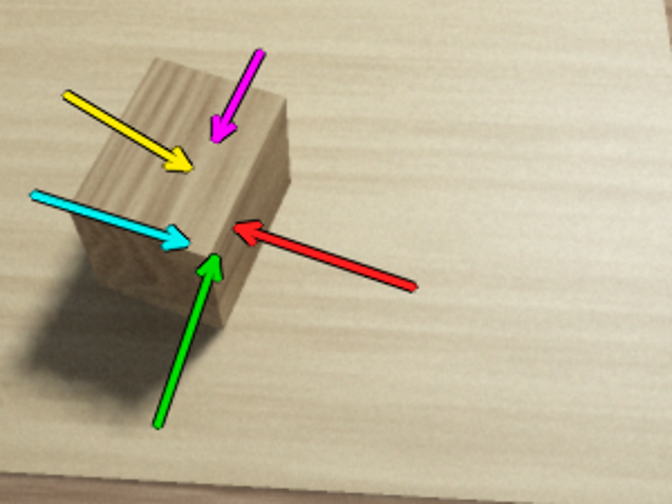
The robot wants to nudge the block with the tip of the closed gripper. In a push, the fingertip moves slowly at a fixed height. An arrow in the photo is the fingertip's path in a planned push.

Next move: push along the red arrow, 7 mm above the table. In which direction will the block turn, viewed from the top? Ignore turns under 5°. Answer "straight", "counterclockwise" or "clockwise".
straight

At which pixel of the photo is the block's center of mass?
(189, 194)

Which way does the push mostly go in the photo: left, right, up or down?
left

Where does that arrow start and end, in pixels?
From (412, 287) to (238, 227)
